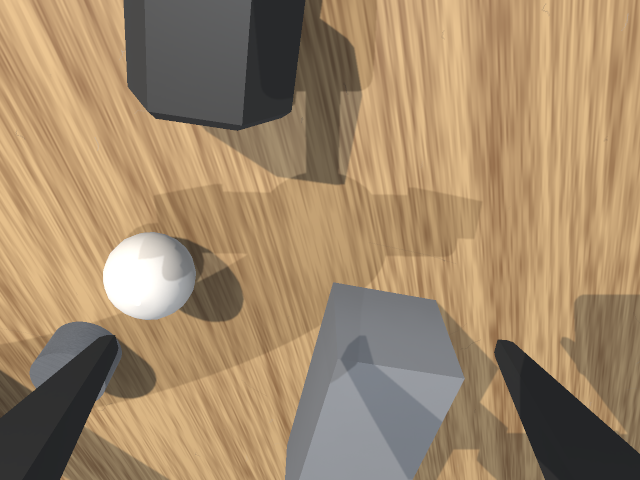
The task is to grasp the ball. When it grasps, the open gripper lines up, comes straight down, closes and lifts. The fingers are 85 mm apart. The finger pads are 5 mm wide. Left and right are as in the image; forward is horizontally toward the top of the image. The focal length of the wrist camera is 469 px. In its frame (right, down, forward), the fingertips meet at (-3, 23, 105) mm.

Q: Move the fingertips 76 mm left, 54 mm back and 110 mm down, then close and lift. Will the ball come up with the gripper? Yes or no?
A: Yes

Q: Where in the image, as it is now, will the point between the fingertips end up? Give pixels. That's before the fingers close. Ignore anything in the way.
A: (155, 273)
